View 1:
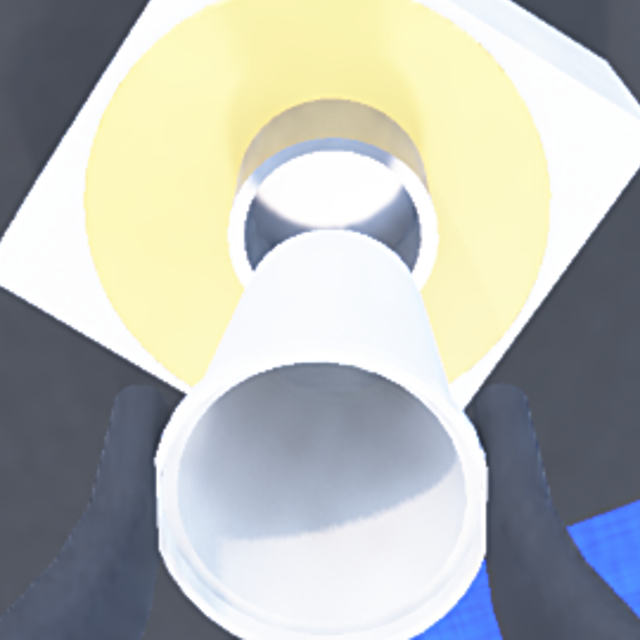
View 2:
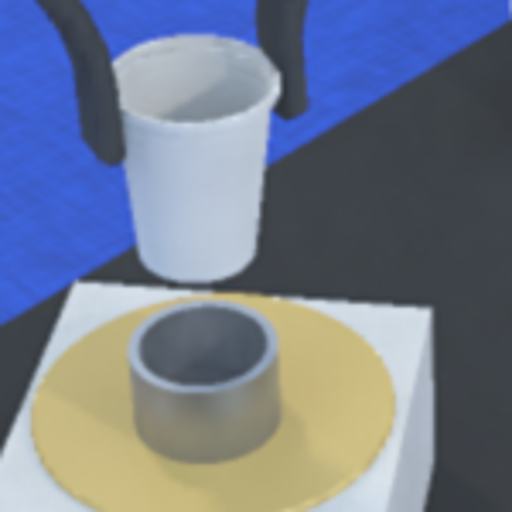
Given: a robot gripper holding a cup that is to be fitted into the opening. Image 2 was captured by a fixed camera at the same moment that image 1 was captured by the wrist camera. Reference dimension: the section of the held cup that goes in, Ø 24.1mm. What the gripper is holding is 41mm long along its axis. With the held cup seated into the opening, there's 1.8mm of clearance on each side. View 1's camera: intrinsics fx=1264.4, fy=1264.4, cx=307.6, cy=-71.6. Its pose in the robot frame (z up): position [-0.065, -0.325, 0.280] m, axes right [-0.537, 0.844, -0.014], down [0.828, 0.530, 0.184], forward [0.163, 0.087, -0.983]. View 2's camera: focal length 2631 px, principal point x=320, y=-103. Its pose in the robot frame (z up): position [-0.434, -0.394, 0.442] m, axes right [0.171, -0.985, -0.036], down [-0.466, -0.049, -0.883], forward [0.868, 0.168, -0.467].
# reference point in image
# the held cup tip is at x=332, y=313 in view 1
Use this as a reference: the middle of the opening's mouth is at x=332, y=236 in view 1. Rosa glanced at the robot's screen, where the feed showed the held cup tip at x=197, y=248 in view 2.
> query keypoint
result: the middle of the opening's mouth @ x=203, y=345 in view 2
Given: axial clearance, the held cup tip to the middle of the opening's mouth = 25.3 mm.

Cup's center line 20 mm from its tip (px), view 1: x=327, y=394
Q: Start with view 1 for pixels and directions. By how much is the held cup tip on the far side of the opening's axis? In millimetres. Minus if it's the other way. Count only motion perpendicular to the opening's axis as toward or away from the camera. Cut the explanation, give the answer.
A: 0
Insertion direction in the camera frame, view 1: [0.01, -0.18, 0.98]
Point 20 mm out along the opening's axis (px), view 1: x=333, y=297
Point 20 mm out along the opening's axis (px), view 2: x=197, y=268
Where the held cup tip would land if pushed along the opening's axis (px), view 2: x=204, y=346
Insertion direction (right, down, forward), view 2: [0.04, 0.88, 0.47]
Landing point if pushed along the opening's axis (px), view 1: x=332, y=234
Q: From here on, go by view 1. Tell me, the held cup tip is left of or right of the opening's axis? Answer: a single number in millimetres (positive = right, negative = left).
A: 0
